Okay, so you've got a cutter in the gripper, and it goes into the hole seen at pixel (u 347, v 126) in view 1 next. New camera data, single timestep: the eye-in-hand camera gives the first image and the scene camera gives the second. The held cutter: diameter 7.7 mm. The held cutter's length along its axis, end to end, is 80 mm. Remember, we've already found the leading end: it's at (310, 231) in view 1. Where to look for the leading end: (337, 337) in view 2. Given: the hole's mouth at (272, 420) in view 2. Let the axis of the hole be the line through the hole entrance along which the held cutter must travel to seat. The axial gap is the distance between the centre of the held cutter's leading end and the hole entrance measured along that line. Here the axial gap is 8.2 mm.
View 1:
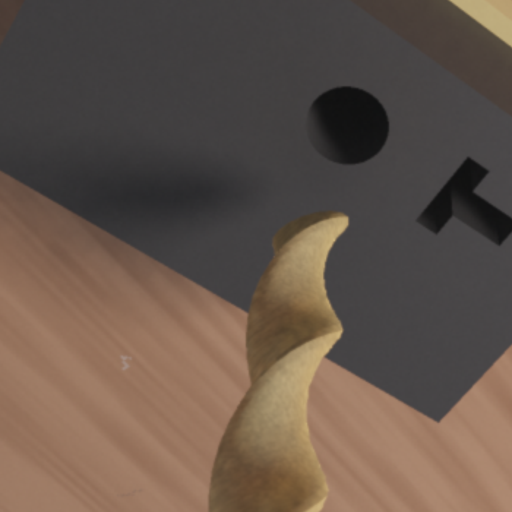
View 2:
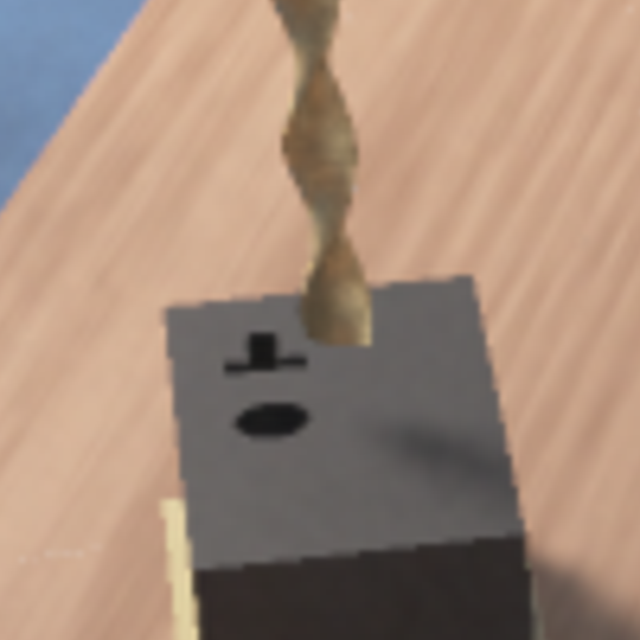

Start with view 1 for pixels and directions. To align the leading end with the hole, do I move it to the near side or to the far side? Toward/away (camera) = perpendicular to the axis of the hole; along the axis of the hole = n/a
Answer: Near side

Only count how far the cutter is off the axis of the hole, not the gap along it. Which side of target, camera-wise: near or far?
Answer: Far.

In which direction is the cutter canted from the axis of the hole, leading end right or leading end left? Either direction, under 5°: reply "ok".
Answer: ok
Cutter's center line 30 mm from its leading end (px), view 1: (277, 435)
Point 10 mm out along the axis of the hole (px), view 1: (342, 170)
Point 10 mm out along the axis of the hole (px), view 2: (263, 336)
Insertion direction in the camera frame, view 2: [0.00, 0.87, 0.49]
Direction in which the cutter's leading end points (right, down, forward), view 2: [0.00, 0.87, 0.49]
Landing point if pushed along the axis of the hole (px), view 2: (344, 406)
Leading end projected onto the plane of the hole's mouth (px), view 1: (316, 192)
